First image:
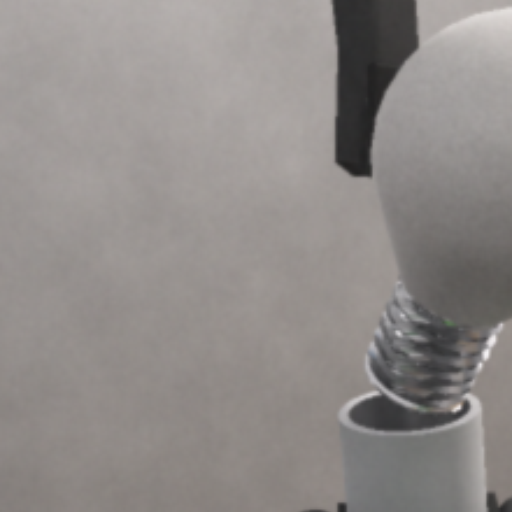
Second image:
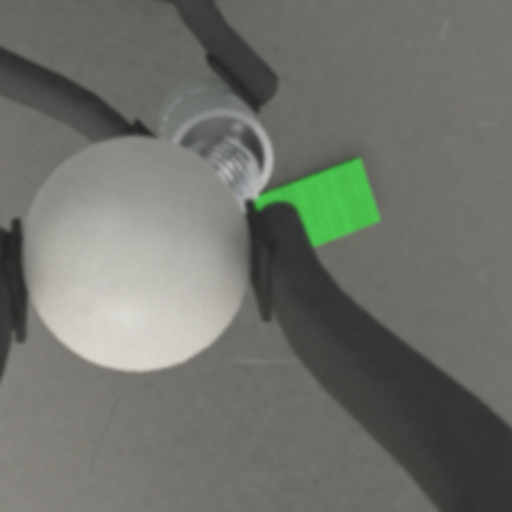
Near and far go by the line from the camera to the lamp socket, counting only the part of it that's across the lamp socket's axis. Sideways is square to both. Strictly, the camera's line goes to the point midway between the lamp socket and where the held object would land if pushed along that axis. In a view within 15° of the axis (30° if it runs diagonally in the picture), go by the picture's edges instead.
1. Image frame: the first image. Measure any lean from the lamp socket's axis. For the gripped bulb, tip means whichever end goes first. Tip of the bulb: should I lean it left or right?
Right.
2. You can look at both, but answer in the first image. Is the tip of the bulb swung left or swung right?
It's swung left.
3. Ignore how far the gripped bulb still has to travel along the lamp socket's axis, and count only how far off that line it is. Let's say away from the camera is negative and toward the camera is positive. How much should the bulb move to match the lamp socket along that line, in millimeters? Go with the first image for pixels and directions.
+1.4 mm
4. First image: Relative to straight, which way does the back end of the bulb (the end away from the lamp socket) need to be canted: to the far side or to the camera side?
Far side
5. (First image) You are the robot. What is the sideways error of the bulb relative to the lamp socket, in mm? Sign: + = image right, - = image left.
+1.0 mm
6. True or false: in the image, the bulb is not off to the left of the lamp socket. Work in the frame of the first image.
True
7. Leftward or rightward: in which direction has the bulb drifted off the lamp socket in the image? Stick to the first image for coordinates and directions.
Rightward
